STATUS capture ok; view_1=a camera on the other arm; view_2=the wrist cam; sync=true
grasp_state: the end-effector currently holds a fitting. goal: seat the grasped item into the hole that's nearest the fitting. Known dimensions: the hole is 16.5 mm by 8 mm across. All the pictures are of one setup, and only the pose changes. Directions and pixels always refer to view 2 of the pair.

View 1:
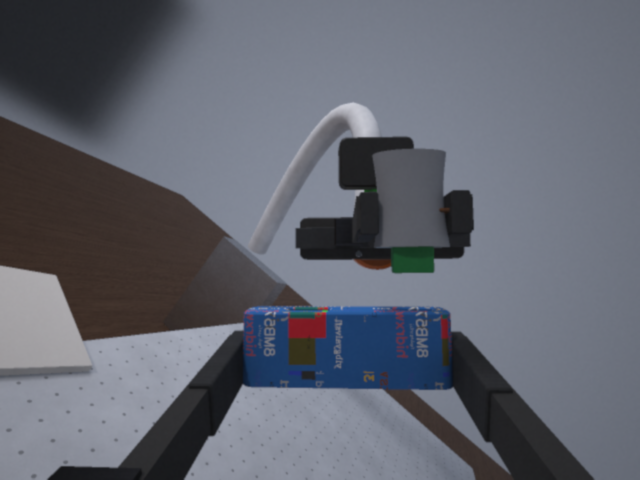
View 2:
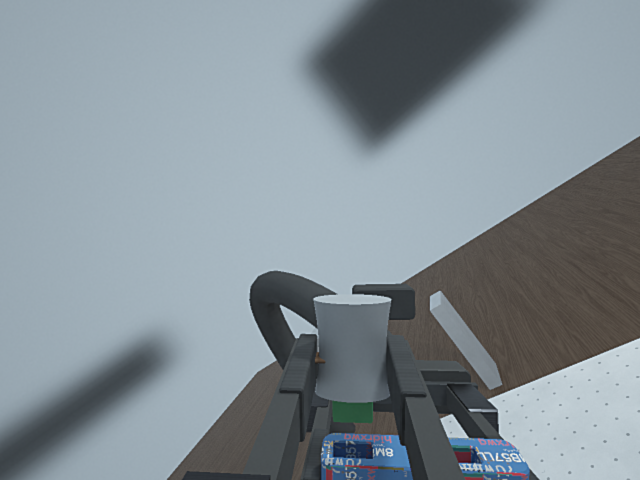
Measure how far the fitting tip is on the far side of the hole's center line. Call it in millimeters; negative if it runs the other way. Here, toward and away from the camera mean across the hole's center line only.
0.0
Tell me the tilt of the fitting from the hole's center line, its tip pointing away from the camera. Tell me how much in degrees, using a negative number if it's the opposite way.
0
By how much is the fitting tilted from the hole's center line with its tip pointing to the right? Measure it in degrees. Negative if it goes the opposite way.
0
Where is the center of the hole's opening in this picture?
x=352, y=449

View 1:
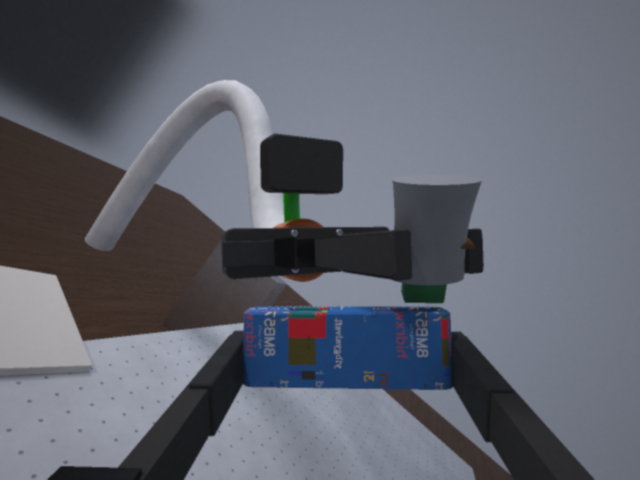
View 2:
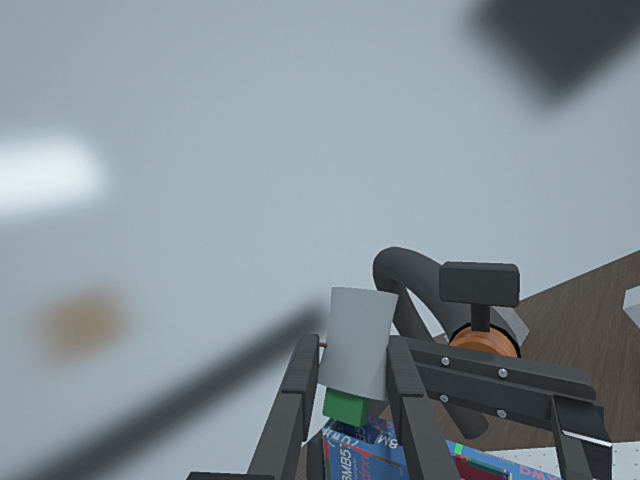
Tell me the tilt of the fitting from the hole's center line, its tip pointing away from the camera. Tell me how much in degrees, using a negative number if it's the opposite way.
-27
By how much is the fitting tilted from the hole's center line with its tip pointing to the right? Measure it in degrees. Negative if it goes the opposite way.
-13
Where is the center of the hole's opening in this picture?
x=357, y=428

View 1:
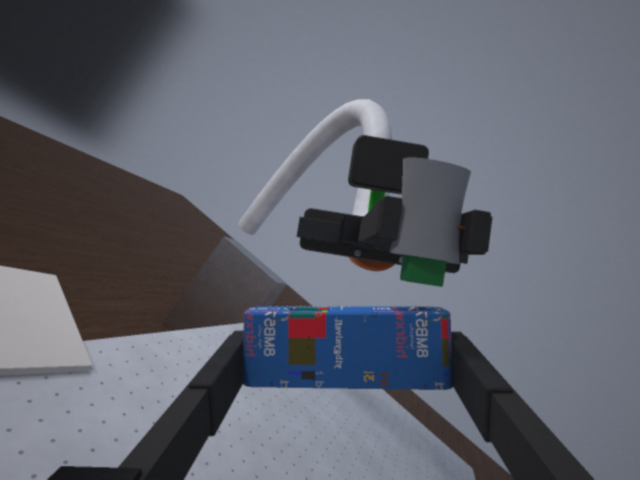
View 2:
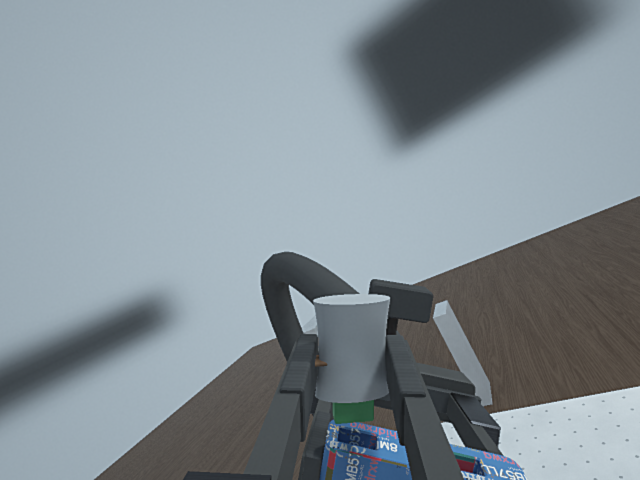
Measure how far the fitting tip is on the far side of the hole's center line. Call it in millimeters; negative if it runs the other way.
-2.1
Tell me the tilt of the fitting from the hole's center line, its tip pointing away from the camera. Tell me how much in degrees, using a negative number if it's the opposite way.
0
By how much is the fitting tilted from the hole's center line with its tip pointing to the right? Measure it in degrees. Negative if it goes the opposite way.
10
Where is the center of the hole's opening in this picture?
x=357, y=437

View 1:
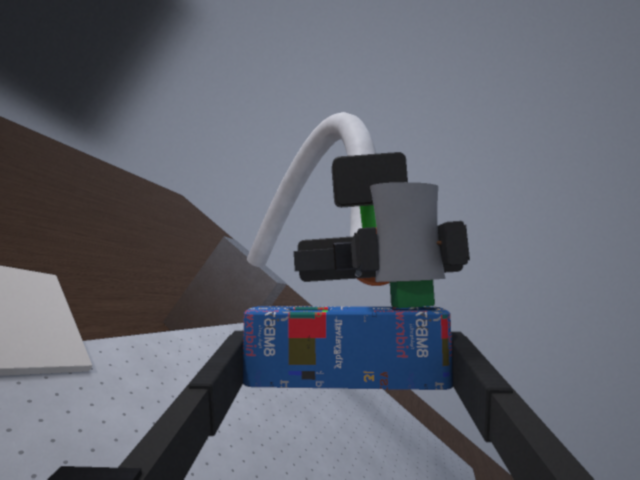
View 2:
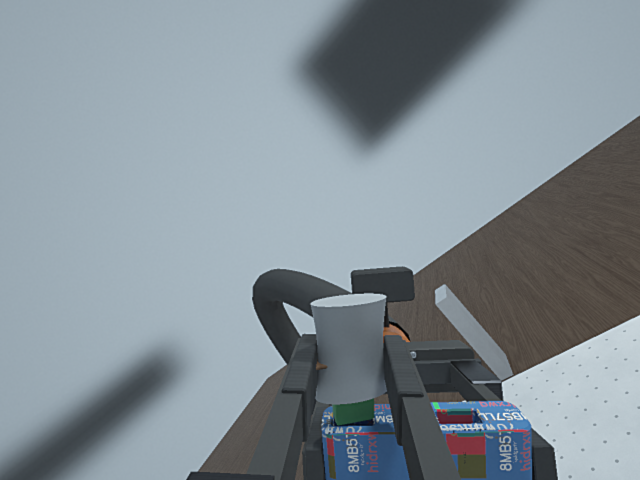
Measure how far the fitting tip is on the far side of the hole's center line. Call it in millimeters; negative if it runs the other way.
-0.1
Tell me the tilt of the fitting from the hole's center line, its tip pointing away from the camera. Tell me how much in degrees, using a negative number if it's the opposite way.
2
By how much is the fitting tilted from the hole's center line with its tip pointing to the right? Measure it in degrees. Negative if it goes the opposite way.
-2
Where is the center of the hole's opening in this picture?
x=353, y=418
